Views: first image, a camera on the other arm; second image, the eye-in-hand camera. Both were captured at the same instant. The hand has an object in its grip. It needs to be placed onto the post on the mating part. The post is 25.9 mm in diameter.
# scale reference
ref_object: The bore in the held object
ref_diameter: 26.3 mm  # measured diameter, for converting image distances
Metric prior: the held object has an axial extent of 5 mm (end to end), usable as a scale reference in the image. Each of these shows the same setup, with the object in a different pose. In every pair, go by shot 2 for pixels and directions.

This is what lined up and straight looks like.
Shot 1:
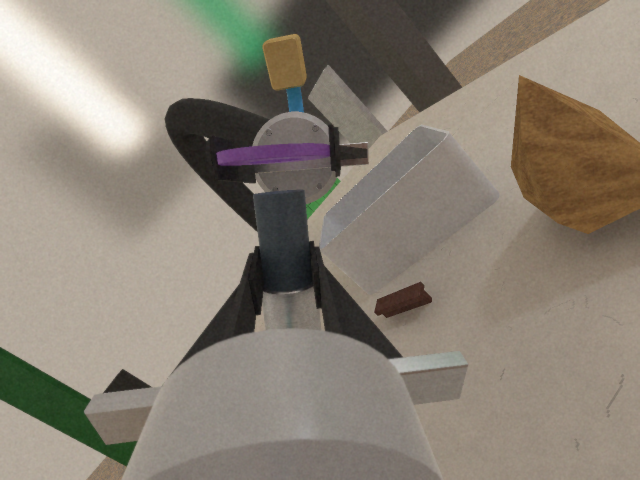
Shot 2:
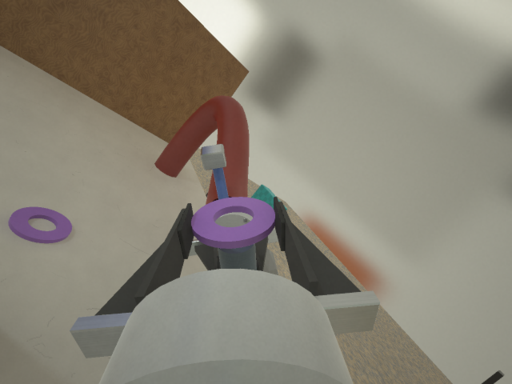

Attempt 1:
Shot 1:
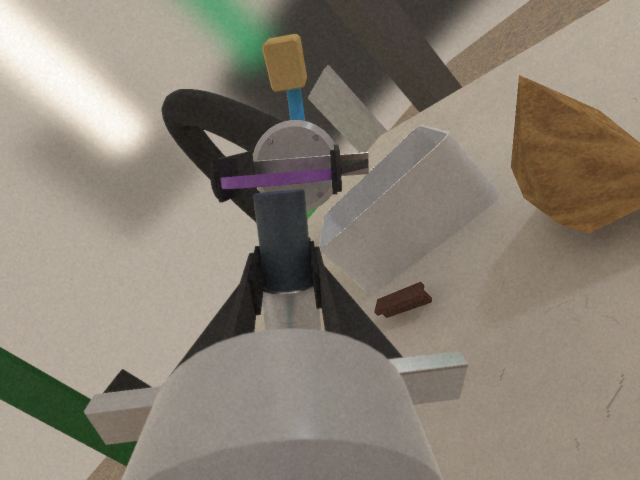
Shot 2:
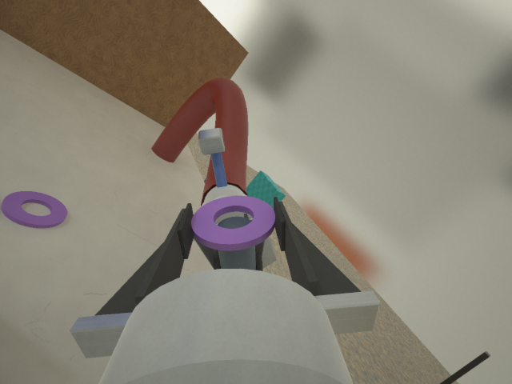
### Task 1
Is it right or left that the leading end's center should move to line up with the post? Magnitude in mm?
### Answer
0.0 mm

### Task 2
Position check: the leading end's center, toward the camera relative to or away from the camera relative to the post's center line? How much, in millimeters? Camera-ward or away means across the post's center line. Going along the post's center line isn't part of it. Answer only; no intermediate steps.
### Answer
toward, 0.2 mm

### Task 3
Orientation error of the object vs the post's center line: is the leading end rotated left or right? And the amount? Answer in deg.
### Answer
0 degrees

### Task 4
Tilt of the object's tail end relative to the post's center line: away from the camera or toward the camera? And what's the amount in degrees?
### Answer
0 degrees

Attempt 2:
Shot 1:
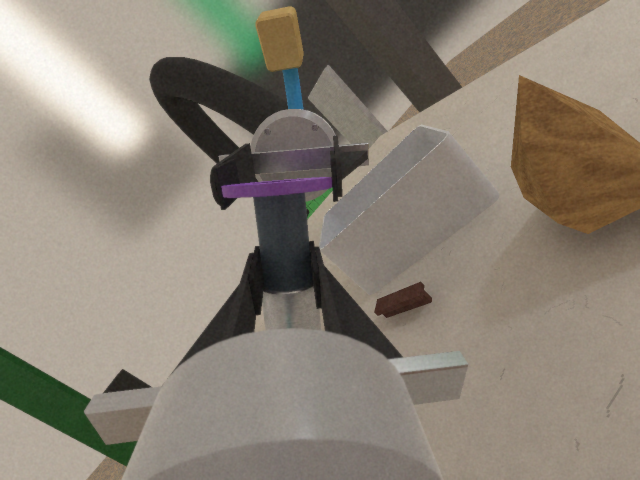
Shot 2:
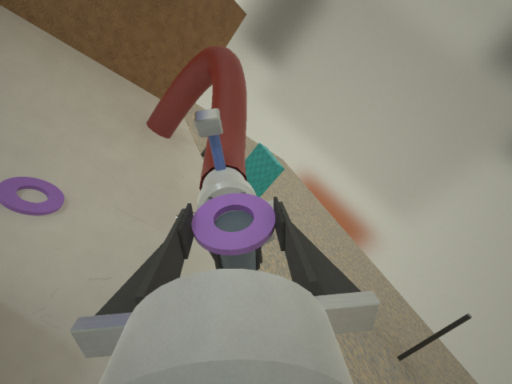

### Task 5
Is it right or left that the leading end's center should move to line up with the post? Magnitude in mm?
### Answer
0.0 mm

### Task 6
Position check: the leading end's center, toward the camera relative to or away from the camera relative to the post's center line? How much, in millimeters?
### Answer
0.0 mm

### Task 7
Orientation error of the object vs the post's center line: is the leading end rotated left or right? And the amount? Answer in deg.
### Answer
0 degrees

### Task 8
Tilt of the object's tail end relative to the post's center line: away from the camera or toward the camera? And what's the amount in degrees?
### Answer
0 degrees
